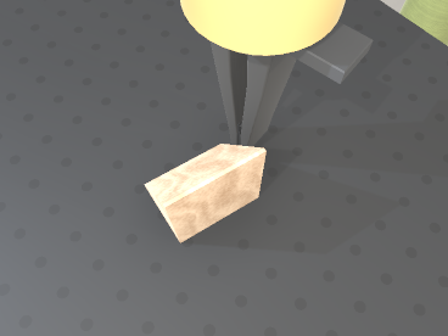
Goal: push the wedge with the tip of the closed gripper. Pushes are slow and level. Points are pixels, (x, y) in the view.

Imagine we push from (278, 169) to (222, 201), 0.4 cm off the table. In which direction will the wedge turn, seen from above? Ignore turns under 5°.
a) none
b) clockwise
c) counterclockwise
b
